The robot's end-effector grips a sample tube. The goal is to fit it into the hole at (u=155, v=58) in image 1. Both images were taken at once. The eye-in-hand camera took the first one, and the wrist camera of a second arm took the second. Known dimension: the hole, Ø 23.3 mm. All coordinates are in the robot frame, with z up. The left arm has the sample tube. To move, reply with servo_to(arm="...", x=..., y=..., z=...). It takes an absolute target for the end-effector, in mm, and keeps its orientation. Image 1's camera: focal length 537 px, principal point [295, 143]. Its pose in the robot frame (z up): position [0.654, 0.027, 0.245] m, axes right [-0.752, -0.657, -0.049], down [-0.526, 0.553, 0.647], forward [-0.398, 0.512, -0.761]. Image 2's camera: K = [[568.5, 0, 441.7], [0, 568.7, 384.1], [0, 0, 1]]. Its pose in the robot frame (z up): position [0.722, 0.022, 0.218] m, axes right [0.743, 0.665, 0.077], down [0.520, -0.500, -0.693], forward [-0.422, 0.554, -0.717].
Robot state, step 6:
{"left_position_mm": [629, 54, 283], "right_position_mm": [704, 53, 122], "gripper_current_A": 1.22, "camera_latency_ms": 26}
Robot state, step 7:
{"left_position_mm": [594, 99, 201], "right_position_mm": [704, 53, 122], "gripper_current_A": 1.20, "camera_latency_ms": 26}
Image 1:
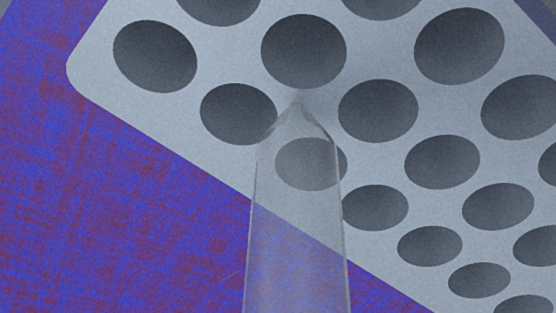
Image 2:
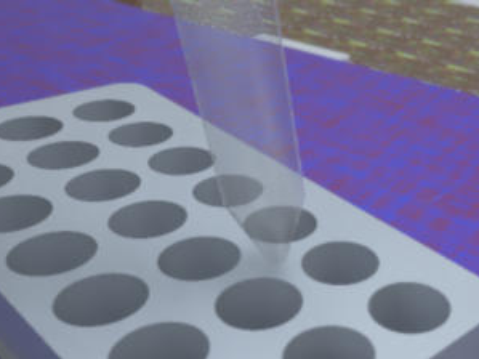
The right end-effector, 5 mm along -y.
servo_to(arm="right", x=704, y=48, z=122)

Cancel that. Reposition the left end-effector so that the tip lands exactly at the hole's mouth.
servo_to(arm="left", x=632, y=115, z=198)
